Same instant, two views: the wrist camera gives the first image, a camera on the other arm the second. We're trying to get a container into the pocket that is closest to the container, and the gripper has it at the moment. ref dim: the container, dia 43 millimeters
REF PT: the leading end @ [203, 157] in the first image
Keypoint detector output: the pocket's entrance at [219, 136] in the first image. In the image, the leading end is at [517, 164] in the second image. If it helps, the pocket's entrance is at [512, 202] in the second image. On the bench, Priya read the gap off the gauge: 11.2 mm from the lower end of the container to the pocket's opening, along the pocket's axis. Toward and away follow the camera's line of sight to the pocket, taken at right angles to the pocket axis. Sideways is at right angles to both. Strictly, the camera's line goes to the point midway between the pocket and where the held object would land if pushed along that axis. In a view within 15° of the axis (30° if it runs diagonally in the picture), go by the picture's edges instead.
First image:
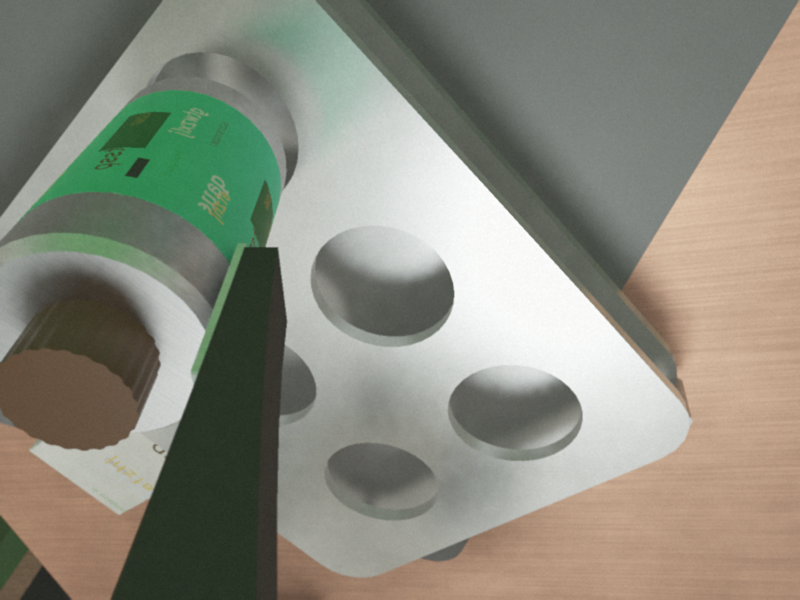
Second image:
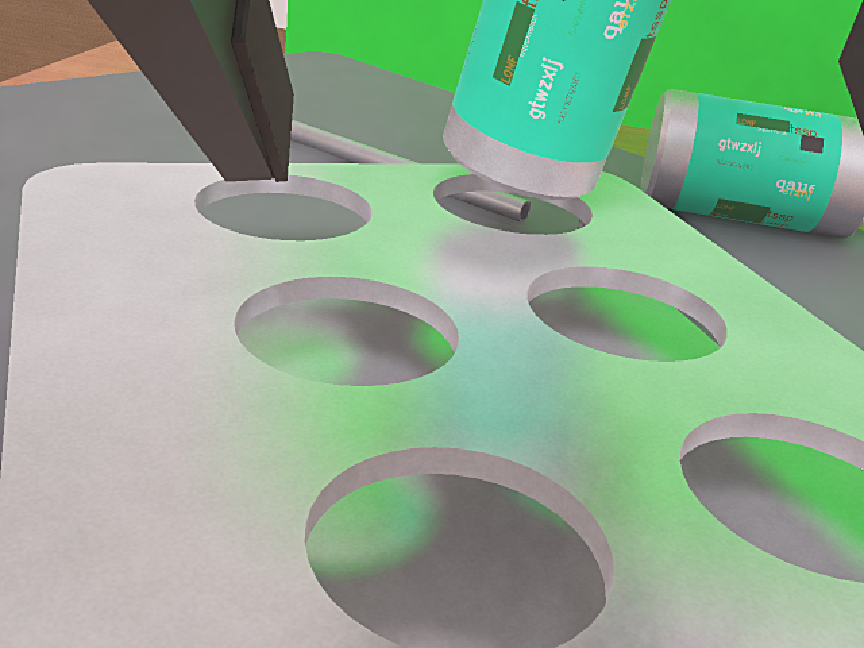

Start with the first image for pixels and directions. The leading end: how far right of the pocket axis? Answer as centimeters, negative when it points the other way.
0.10

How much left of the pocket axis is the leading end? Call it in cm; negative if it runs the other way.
-0.10

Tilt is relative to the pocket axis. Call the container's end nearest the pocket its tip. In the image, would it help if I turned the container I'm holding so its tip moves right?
Yes

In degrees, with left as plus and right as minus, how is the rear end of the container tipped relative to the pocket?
-7°
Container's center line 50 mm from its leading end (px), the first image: [144, 263]
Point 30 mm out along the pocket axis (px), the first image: [170, 185]
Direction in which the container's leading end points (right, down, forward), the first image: [0.00, -0.59, 0.81]
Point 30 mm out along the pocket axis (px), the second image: [531, 94]
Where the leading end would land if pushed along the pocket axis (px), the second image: [511, 203]
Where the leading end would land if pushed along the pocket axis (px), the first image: [220, 140]

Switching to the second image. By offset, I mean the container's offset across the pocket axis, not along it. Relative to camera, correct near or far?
Far

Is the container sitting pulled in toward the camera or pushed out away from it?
Pulled in toward the camera, 1.3 mm.
